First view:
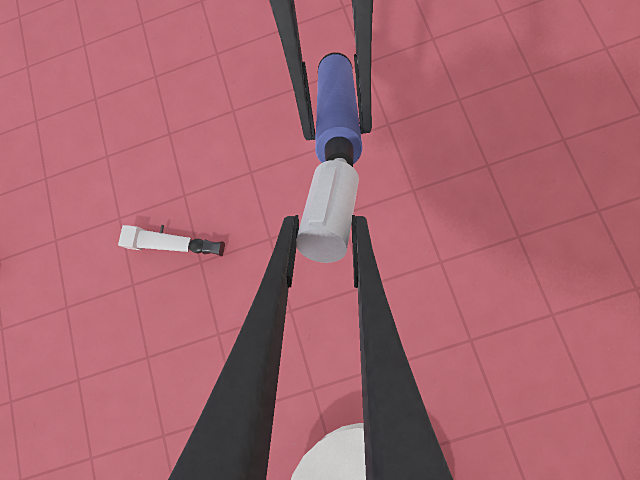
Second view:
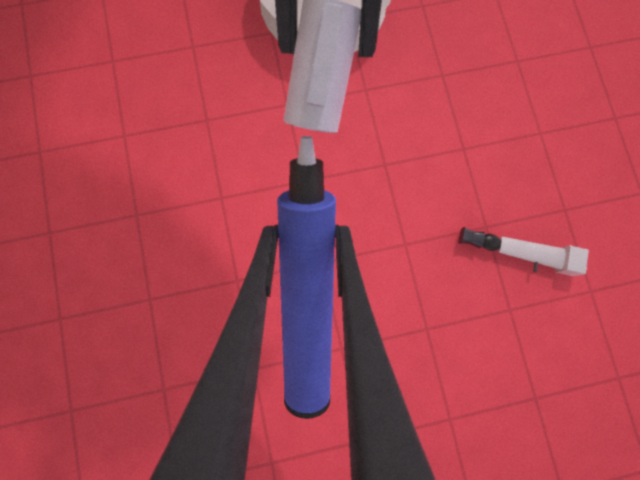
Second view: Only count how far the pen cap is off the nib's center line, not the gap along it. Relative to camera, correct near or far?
Far
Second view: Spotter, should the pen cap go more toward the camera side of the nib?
No
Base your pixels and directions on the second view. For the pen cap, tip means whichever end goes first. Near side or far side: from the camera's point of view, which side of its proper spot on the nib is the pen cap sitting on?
Near side
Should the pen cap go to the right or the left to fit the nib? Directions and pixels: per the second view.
It should go to the left.
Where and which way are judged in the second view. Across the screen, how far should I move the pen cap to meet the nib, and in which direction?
1.1 mm to the left
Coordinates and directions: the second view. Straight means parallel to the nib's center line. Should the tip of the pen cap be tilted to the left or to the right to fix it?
The tip should be tilted to the right.
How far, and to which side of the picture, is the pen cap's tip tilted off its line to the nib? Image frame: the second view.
11° to the left
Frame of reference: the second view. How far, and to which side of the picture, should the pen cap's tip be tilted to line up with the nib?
11° to the right
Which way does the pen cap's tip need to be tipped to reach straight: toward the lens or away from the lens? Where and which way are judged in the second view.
Away from the lens, by 8°.
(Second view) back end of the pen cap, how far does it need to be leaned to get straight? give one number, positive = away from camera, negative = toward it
-8°
